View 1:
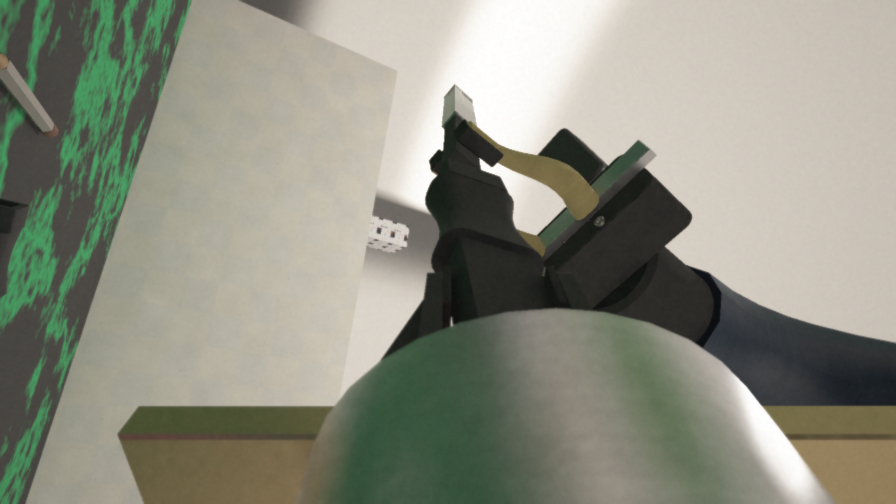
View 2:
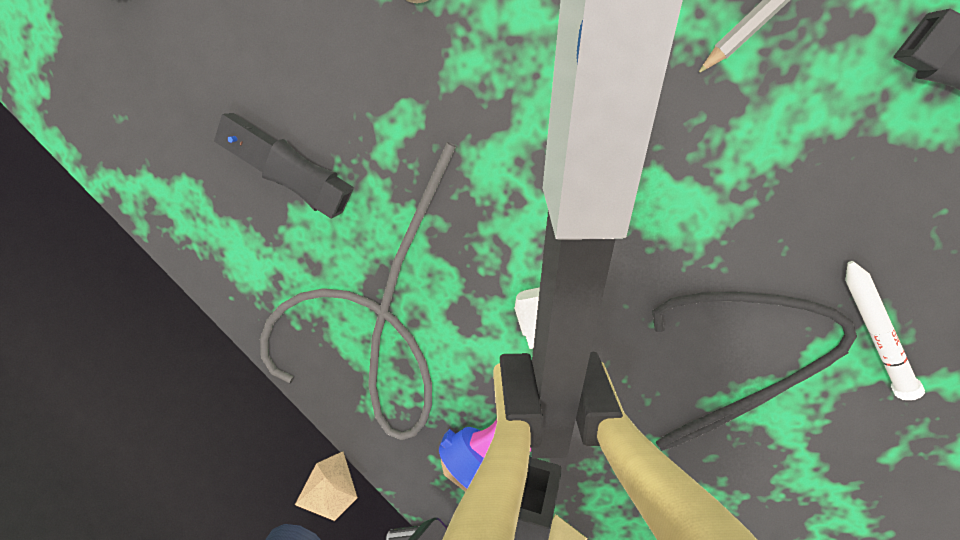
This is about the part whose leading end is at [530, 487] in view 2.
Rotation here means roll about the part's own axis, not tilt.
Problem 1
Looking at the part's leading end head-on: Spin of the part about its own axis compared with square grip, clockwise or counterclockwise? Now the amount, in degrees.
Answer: Counterclockwise, 21.2 degrees
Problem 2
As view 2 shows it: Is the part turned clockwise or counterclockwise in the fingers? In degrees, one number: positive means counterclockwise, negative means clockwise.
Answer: 21.2
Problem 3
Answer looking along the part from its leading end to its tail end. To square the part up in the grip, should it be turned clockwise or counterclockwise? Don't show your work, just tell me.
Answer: Clockwise
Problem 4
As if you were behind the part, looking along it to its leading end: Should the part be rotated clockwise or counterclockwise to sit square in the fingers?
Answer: Counterclockwise
